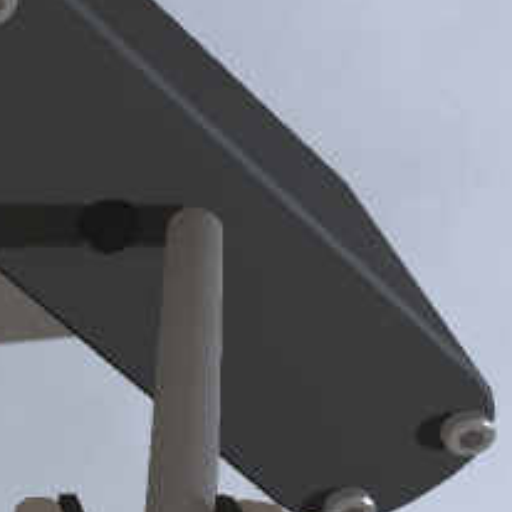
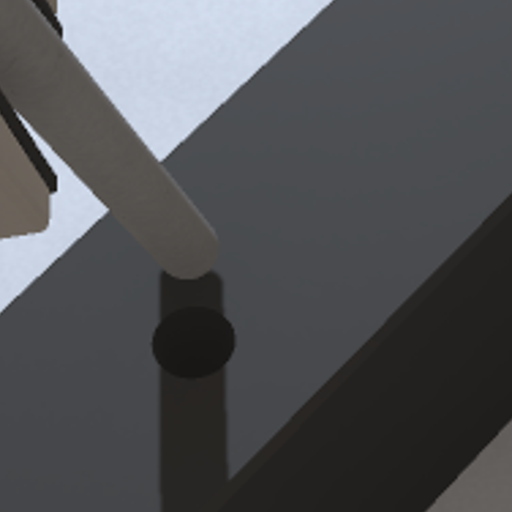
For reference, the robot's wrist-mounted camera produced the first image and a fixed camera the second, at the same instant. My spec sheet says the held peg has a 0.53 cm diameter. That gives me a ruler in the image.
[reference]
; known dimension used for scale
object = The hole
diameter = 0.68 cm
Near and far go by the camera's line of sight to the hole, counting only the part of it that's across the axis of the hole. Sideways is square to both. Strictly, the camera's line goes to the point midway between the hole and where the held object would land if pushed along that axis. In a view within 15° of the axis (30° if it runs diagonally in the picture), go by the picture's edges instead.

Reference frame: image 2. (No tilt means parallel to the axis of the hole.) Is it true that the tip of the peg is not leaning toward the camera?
Yes
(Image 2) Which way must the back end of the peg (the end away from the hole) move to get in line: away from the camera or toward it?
Away from the camera
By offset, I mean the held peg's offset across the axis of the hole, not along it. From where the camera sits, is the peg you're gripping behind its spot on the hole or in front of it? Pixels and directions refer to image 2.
Behind
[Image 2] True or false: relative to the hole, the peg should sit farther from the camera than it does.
False
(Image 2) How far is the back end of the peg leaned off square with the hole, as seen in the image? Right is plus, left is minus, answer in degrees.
-8°
